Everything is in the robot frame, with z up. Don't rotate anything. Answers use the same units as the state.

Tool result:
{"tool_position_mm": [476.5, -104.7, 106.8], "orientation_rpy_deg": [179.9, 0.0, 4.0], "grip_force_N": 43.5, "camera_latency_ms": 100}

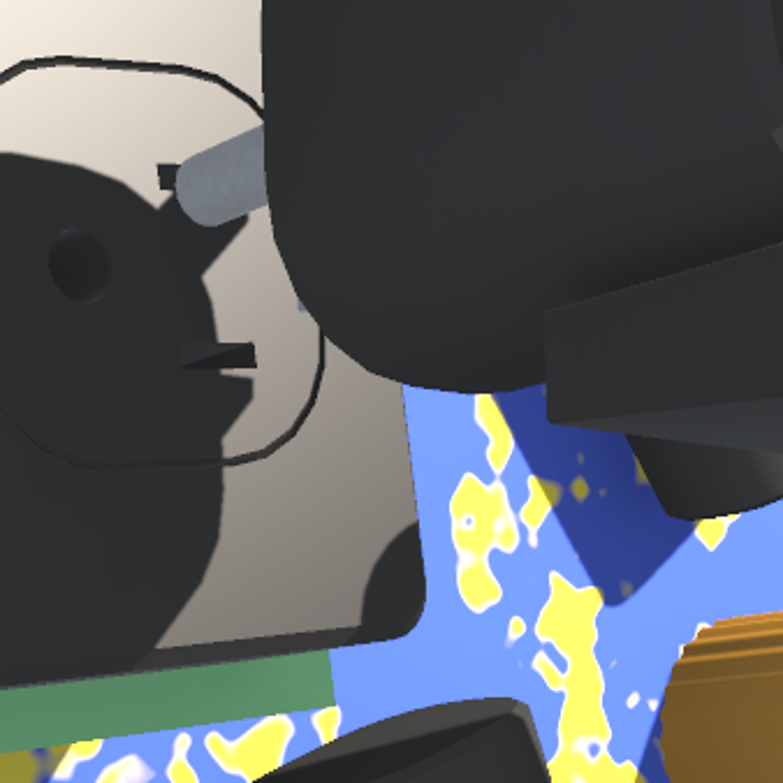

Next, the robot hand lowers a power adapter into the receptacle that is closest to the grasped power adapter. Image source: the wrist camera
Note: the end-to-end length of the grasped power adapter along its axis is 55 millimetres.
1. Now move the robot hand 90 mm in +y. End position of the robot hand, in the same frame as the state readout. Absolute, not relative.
[476.5, -14.7, 106.8]
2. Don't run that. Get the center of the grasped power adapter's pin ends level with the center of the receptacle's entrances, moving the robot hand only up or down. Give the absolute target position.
[476.5, -104.7, 98.8]
